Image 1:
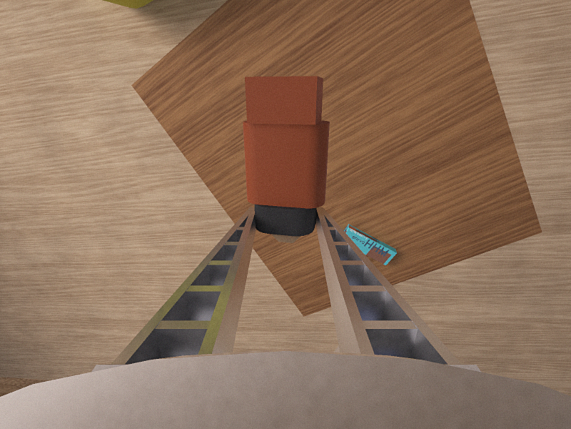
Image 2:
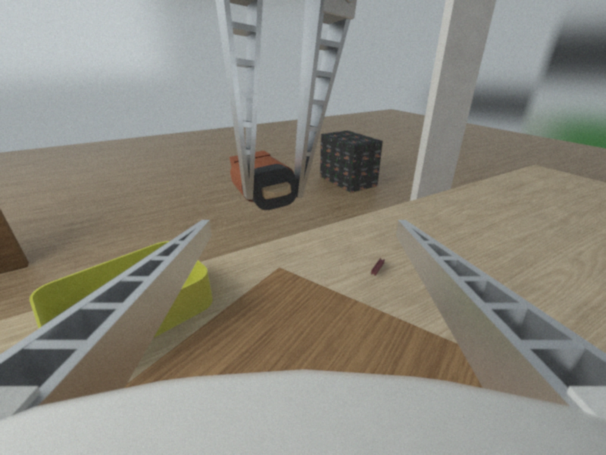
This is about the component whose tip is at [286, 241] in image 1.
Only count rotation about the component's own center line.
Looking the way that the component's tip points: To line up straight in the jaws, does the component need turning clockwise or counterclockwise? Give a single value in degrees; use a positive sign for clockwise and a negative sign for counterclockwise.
-12.2
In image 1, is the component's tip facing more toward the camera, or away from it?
Away
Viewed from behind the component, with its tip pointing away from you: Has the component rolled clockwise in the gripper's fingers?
Yes
